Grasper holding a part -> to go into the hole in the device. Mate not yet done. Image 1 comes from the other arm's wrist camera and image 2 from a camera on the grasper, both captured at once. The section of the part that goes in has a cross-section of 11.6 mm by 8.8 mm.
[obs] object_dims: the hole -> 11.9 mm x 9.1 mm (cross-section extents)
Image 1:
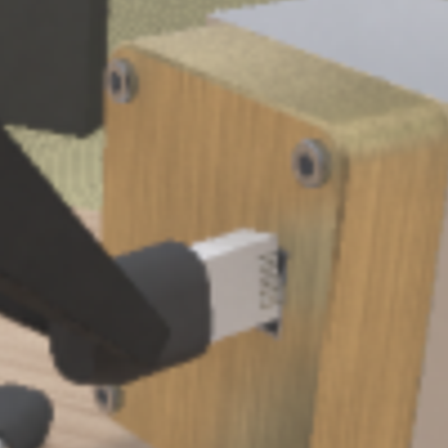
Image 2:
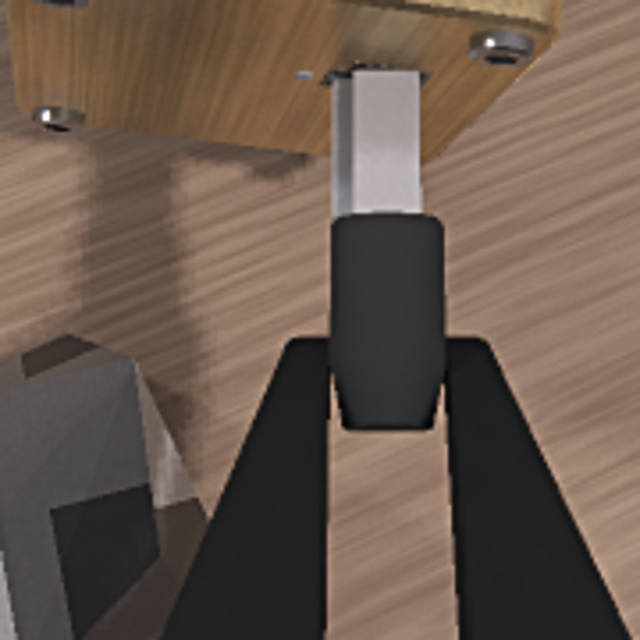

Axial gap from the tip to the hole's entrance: 0.5 mm
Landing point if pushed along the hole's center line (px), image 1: (265, 272)
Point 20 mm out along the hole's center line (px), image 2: (366, 271)
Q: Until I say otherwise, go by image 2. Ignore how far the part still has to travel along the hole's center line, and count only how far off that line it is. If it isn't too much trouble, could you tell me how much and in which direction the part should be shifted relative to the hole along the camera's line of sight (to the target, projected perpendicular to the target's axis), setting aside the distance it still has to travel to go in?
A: 2.2 mm away from the camera
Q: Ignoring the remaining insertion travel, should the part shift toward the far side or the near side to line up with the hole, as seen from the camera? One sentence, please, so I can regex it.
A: It should shift toward the far side.
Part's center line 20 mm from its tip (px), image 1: (156, 308)
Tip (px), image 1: (263, 272)
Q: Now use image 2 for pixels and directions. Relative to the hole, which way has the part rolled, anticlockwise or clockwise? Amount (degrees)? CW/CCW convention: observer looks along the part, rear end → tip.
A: 10 degrees anticlockwise
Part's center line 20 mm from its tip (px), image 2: (386, 274)
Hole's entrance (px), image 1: (264, 286)
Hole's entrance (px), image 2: (382, 84)
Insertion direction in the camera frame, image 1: [0.84, -0.27, 0.48]
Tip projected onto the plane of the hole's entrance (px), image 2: (386, 79)
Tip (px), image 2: (385, 83)
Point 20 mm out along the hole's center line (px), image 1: (150, 317)
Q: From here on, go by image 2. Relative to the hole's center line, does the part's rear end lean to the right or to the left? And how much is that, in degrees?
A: 5 degrees right
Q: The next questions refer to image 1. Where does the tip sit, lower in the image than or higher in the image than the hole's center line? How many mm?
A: 1.9 mm higher
